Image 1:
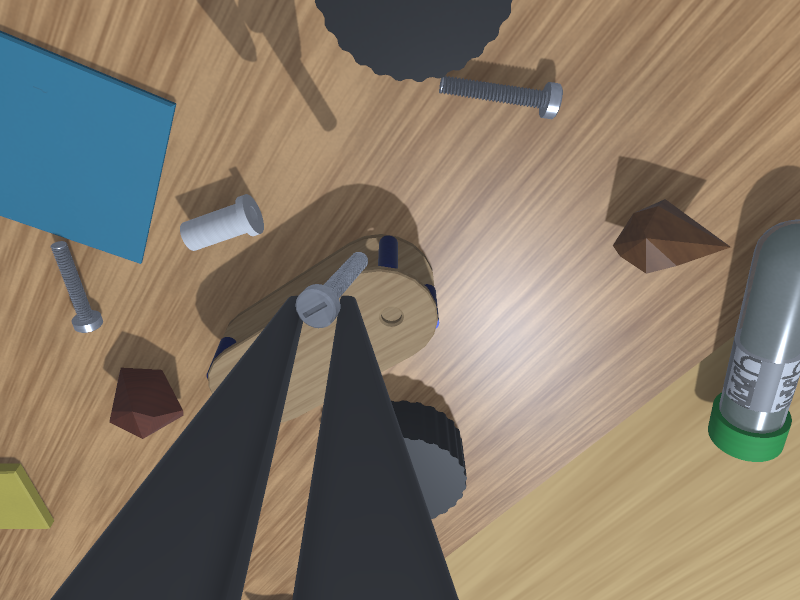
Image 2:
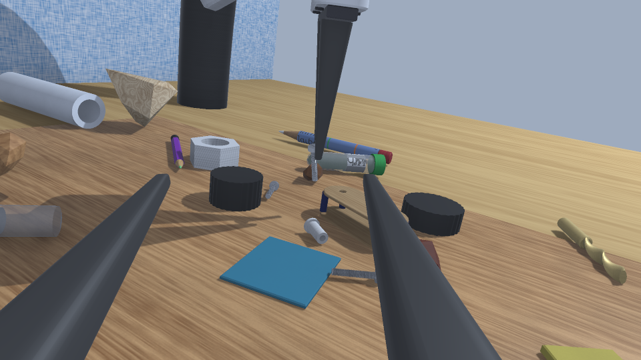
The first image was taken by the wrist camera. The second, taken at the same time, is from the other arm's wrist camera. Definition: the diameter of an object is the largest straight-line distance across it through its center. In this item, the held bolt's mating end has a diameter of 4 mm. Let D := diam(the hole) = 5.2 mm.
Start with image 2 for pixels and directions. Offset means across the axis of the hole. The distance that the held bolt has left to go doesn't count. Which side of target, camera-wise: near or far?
Near.

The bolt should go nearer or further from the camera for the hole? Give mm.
Further, 9.3 mm.
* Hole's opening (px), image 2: (342,191)
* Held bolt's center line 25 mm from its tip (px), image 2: (313,147)
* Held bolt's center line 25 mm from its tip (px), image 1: (317,306)
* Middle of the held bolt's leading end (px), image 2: (314,179)
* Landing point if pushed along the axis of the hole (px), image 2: (313,191)

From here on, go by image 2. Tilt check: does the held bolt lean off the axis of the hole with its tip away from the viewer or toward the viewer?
Away

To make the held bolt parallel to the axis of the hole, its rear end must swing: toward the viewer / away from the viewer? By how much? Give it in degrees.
Away, 15°
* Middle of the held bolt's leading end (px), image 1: (359,259)
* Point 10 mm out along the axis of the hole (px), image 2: (344,177)
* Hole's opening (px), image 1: (391,316)
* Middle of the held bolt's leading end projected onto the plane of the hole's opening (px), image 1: (361,241)
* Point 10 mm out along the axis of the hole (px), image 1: (391,341)
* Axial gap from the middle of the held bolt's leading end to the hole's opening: 8.2 mm

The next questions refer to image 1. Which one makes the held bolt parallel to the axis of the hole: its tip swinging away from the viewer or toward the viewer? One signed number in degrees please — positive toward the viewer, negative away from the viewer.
9
